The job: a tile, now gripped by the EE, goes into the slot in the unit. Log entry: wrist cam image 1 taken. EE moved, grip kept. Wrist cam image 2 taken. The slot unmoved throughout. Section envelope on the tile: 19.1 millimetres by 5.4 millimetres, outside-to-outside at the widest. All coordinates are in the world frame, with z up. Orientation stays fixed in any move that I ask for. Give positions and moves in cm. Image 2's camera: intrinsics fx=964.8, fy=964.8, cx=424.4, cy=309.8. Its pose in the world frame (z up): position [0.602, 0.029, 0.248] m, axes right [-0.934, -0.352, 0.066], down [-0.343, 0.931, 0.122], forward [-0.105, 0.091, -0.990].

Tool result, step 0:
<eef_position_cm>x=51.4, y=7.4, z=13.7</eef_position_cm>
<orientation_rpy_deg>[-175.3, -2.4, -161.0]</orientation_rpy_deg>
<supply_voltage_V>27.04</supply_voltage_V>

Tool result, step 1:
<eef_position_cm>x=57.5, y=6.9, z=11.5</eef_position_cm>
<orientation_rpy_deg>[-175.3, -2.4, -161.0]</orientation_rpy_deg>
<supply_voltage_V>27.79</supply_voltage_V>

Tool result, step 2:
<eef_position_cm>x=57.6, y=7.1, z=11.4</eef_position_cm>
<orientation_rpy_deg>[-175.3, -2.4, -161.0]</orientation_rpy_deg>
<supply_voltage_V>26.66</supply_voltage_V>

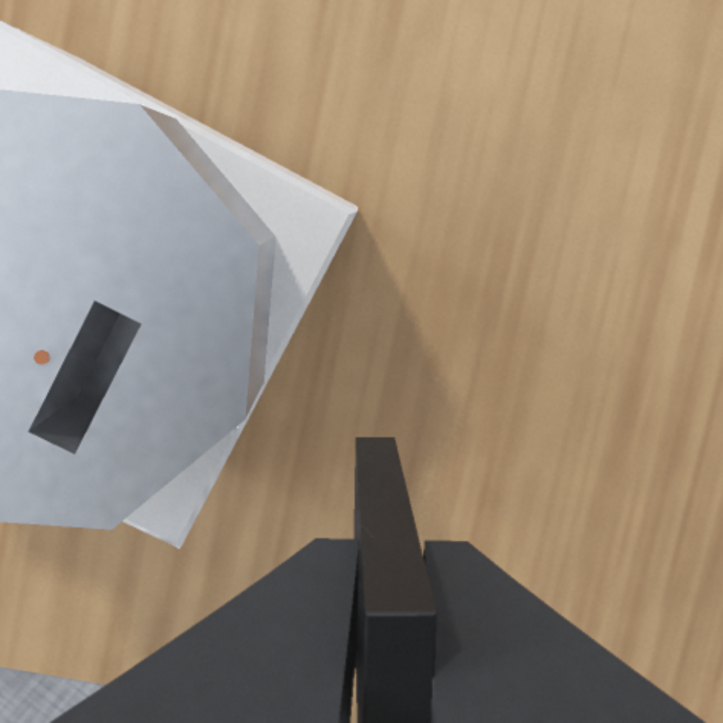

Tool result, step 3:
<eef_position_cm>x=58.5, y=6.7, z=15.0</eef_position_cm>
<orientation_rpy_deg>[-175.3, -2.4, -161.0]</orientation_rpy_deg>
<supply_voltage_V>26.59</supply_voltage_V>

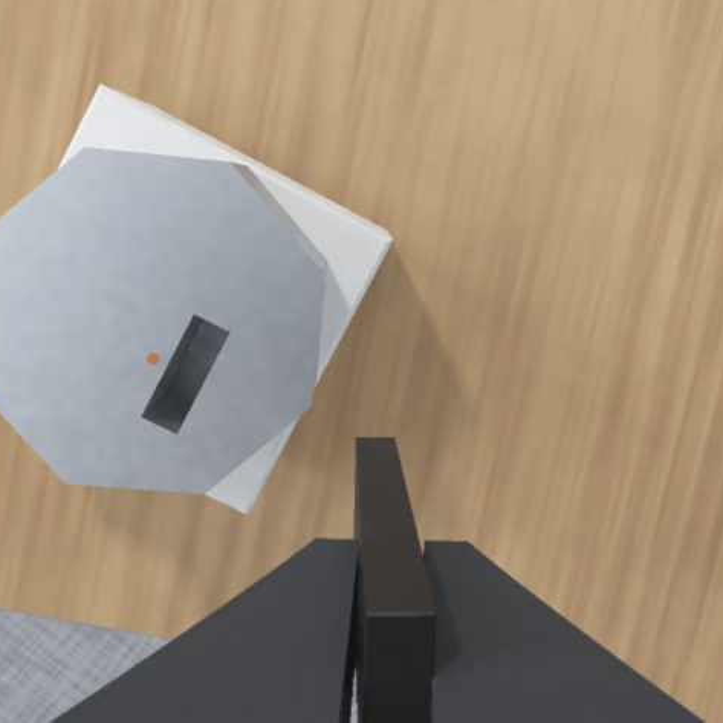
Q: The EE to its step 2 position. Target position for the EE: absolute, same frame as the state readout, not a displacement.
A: x=57.6, y=7.1, z=11.4
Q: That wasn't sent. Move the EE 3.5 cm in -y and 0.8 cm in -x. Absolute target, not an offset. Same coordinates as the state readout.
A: x=57.7, y=3.2, z=15.0
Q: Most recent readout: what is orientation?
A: [-175.3, -2.4, -161.0]
